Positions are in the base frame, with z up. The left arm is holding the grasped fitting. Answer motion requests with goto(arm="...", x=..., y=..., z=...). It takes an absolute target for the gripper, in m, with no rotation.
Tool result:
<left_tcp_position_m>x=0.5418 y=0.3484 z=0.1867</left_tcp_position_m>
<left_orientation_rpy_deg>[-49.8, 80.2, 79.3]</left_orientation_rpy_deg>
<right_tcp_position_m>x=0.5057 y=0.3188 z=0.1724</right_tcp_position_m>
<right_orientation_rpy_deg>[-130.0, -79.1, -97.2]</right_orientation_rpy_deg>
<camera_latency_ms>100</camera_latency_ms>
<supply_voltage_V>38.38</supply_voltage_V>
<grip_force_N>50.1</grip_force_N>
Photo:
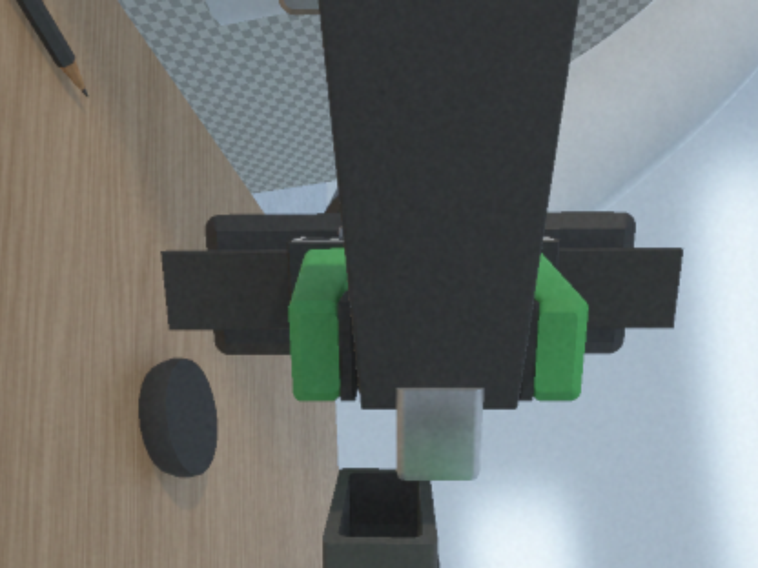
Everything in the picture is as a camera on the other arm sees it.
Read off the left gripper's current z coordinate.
0.1867
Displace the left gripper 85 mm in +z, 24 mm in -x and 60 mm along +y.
goto(arm="left", x=0.5178, y=0.4084, z=0.2717)
